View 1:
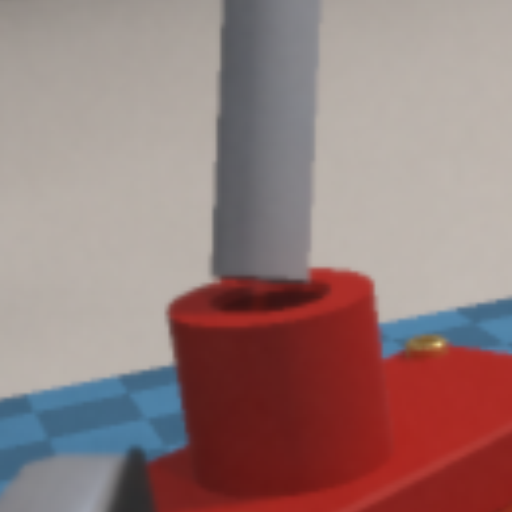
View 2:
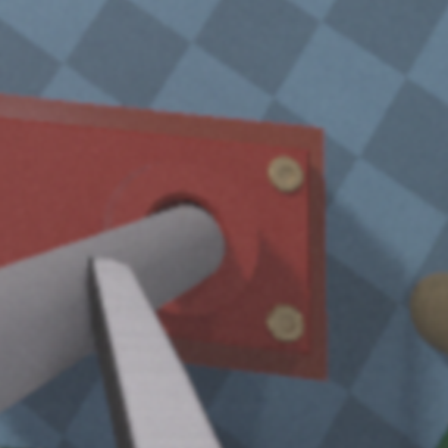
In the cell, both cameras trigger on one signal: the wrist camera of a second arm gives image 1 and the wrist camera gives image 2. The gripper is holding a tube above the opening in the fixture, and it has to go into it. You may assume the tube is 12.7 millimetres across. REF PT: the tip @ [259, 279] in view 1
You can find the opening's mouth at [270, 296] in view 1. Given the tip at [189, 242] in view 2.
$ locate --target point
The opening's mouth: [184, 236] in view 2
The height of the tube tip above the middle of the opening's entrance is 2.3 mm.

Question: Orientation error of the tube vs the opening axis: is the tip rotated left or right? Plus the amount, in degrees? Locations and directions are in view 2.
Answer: Right, 20°

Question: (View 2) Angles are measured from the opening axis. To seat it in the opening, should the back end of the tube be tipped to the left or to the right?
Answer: right

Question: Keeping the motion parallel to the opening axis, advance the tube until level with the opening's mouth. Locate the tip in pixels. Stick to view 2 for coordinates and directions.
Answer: [187, 242]

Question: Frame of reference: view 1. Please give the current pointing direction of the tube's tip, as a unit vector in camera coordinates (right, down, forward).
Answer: [-0.04, 1.00, 0.00]

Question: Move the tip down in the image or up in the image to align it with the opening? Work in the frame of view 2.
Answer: Up

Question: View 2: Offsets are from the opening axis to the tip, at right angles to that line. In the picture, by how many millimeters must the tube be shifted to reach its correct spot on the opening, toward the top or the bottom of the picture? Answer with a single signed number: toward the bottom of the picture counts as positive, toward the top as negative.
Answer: -1.0 mm

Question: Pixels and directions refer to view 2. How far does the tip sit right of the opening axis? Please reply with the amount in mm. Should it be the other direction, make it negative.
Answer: 0.5

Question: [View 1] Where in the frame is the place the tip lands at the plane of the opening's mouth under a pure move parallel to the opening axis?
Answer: [262, 296]

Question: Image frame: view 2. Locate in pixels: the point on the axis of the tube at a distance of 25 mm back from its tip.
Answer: [158, 257]

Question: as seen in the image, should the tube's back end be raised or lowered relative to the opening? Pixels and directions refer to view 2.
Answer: it should be raised.

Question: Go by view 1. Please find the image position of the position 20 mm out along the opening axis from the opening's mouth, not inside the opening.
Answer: [248, 145]

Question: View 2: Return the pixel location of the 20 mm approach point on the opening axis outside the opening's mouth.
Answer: [200, 241]
